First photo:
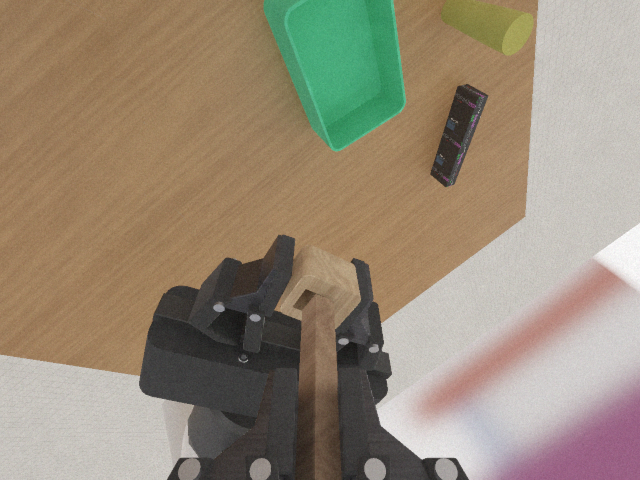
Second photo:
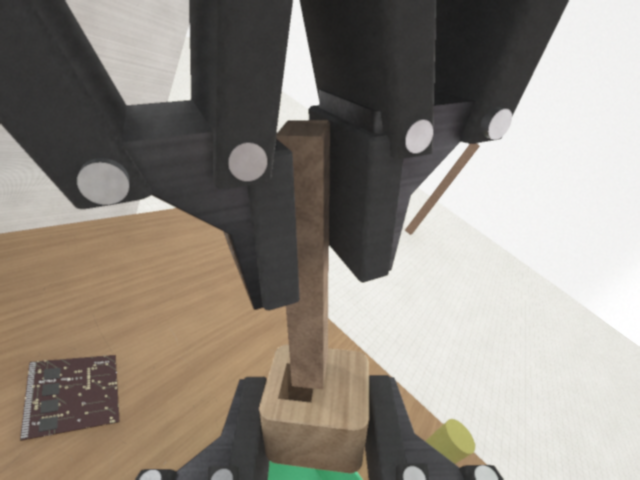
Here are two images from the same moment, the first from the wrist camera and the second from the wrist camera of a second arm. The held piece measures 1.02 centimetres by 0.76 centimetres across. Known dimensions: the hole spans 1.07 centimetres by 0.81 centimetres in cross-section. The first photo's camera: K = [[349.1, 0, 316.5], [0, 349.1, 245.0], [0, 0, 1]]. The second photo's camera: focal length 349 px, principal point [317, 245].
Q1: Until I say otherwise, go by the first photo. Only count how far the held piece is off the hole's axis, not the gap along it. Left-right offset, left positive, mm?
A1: -3.6 mm
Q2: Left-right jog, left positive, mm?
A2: 3.6 mm
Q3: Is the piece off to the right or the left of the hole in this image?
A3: The right
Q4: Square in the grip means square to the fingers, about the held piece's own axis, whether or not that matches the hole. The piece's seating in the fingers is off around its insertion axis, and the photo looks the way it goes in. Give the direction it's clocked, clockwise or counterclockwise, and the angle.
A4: clockwise, 30.7°
